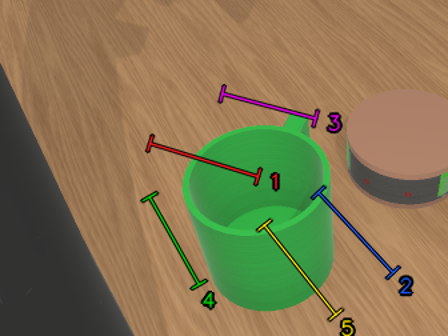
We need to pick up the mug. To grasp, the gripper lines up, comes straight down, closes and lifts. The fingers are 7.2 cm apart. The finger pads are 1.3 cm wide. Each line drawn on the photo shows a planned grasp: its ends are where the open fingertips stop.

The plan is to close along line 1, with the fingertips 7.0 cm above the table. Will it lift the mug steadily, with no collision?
Yes
